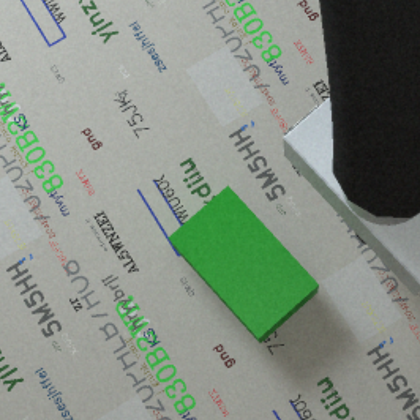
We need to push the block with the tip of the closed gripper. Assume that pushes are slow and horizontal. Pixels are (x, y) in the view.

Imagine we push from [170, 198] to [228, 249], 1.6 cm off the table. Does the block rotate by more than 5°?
No
